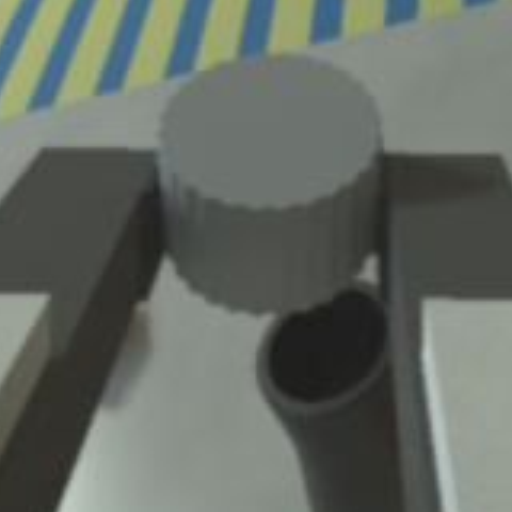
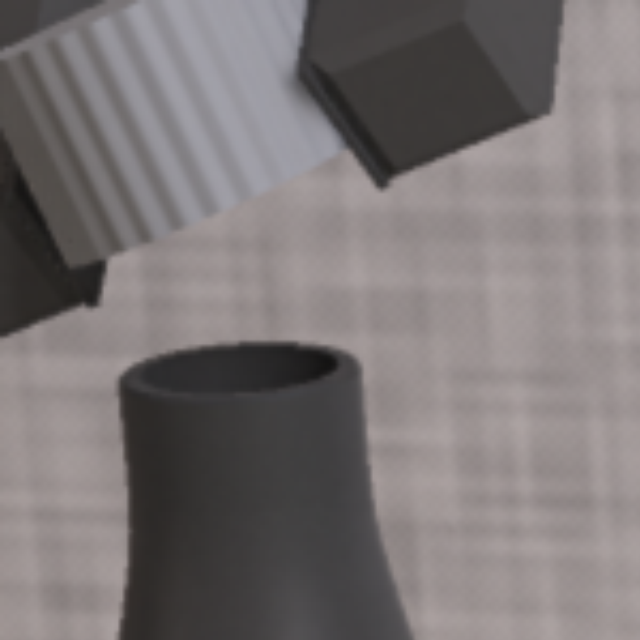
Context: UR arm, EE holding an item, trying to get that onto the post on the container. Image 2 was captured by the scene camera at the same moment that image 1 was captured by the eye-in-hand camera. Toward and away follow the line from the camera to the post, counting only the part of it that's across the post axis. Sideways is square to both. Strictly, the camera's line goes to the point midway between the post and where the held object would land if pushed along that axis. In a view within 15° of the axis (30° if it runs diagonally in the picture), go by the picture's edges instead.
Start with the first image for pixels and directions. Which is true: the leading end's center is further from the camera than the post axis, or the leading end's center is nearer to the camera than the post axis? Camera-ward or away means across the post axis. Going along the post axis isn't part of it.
further

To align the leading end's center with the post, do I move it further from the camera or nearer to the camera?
nearer

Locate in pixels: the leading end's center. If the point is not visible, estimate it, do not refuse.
(271, 228)

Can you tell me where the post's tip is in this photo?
(326, 342)

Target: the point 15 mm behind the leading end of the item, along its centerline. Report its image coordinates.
(271, 133)

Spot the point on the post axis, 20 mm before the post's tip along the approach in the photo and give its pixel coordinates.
(264, 232)

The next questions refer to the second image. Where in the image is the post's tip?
(239, 369)

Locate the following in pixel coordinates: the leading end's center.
(219, 198)

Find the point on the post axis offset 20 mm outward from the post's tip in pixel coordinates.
(217, 117)

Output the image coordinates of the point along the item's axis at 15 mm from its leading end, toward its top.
(133, 17)

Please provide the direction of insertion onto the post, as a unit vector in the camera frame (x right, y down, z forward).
[0.02, 0.94, 0.34]

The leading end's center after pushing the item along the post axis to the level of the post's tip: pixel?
(236, 387)

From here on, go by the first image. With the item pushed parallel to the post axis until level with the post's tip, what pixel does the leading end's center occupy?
(316, 307)

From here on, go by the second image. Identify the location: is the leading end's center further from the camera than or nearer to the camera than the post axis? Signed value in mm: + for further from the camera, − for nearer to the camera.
-5.8

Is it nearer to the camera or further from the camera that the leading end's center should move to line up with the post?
further
